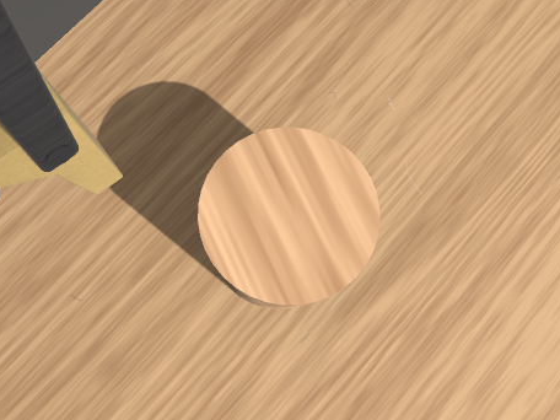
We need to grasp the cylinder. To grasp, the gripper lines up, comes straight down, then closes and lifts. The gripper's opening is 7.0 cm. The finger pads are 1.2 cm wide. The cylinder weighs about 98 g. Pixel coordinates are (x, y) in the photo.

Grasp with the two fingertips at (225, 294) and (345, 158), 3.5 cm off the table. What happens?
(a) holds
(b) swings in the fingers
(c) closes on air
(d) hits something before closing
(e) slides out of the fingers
a
